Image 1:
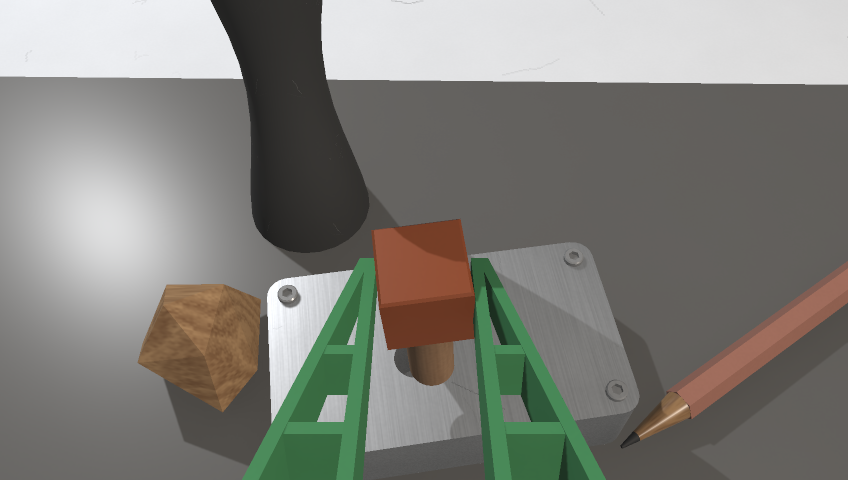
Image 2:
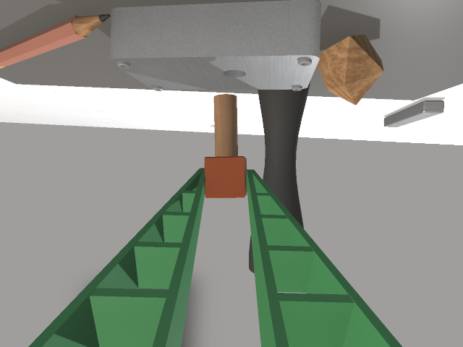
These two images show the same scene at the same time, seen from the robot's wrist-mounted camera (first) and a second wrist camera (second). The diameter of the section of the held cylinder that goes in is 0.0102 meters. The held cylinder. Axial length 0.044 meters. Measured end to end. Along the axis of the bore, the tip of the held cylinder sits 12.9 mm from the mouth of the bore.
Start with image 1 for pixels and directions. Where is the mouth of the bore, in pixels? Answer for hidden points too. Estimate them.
(415, 357)
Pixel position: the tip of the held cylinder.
(431, 364)
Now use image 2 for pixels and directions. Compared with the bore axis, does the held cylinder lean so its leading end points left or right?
Left
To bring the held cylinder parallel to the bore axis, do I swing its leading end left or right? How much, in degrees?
3 deg right
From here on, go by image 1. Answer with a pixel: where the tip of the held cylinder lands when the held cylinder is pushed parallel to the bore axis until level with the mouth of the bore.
(431, 388)
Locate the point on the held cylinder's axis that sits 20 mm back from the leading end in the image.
(427, 323)
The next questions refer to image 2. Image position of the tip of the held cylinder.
(225, 97)
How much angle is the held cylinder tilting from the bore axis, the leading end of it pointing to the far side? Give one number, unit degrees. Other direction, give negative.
1
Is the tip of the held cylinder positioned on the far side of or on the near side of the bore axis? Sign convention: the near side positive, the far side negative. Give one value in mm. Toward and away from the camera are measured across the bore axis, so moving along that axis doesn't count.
8.1
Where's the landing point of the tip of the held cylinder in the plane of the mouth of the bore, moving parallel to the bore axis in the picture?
(226, 67)
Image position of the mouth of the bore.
(234, 73)
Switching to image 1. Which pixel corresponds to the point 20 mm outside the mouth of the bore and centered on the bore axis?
(415, 318)
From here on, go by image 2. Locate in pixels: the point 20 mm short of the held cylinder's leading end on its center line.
(226, 142)
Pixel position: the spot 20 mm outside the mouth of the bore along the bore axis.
(233, 116)
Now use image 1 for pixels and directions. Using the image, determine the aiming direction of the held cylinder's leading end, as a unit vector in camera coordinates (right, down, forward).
[0.05, 0.57, 0.82]
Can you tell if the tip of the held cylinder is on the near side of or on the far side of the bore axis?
Near side
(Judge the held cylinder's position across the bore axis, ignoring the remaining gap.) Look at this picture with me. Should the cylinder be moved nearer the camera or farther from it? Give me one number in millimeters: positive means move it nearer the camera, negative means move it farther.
-8.1 mm
